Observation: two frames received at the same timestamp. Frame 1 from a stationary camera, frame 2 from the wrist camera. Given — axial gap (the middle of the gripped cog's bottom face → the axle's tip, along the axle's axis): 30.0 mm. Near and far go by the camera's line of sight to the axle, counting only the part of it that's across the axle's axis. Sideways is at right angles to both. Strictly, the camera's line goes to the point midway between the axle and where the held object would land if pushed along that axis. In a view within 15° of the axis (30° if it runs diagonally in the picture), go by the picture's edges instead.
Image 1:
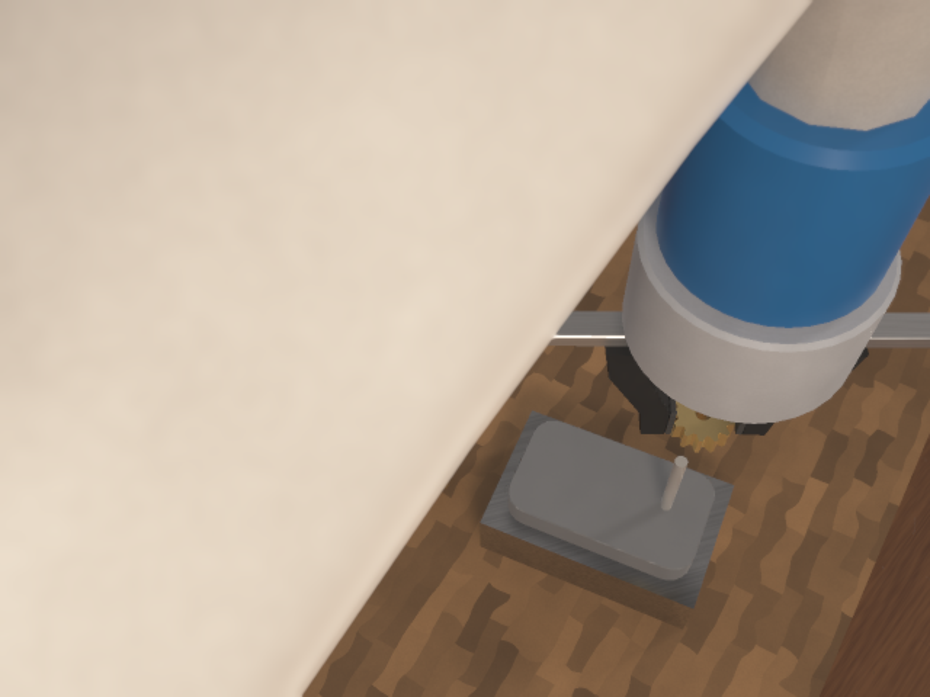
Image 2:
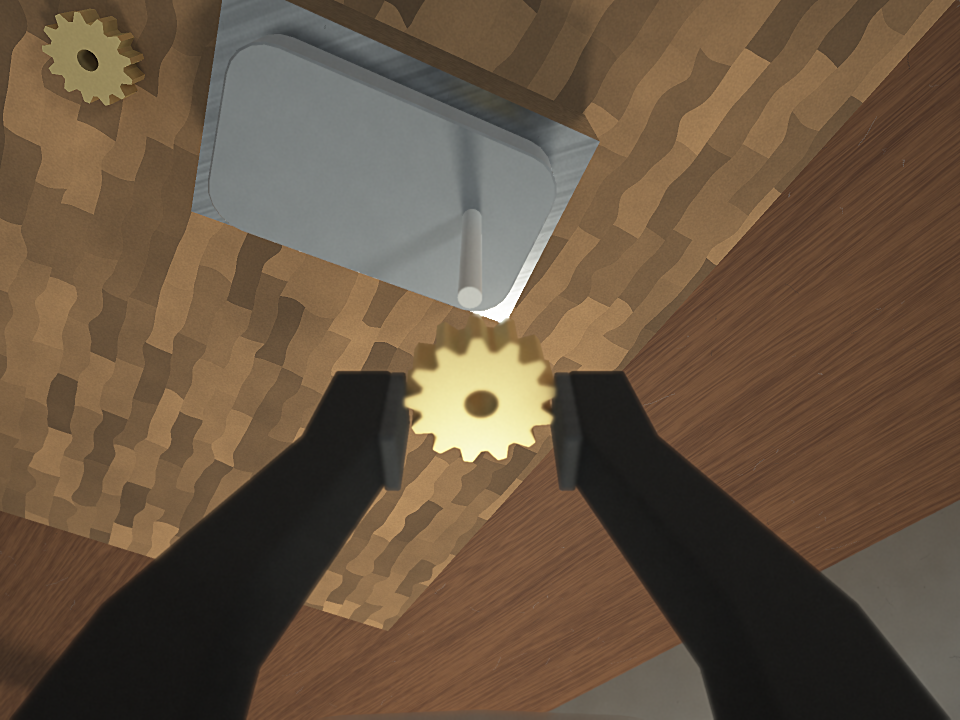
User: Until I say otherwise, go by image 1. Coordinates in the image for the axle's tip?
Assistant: [681, 461]
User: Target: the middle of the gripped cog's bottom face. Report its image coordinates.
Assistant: [698, 425]
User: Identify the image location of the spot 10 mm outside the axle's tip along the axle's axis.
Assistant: [685, 450]
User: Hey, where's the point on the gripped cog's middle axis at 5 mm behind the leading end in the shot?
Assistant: [701, 418]
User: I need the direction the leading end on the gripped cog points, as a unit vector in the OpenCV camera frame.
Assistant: [-0.02, 0.58, 0.81]
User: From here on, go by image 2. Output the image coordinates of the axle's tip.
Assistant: [469, 297]
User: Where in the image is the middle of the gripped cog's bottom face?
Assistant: [479, 376]
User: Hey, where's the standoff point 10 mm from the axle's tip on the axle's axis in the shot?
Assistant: [469, 321]
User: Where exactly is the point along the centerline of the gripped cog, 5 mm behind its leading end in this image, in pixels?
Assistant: [480, 392]
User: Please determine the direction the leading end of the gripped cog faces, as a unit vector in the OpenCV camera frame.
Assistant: [-0.04, -0.53, 0.85]
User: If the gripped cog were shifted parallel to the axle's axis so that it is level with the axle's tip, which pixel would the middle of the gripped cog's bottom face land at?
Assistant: [479, 293]
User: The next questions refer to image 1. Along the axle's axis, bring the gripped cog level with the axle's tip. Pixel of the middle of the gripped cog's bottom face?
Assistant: [686, 459]
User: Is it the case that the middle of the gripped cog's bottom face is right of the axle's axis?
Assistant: yes
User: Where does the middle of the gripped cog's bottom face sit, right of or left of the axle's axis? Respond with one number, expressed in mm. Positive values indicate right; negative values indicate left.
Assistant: 1.5
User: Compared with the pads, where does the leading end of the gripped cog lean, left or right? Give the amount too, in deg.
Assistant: 2° left
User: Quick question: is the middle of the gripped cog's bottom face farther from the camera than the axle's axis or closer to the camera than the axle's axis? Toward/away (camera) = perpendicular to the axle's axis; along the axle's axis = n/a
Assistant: farther
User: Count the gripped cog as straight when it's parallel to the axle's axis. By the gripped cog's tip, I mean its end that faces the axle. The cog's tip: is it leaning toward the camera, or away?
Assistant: toward
